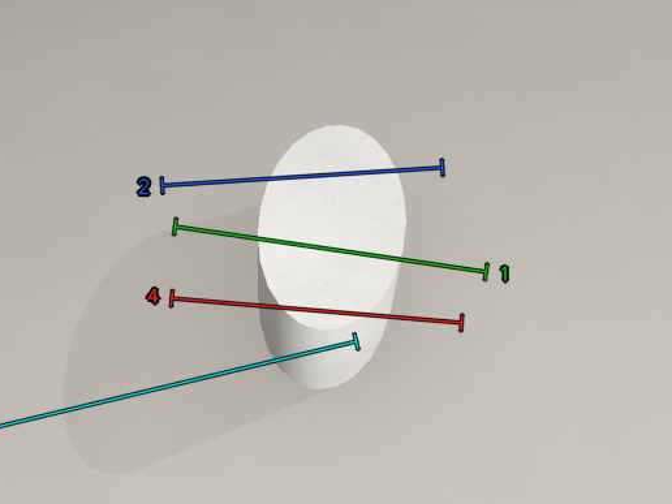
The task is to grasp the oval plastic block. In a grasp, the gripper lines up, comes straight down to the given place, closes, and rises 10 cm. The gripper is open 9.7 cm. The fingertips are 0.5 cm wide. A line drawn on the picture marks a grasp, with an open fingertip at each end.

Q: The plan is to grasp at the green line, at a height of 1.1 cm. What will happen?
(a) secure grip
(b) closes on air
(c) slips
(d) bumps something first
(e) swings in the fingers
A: a
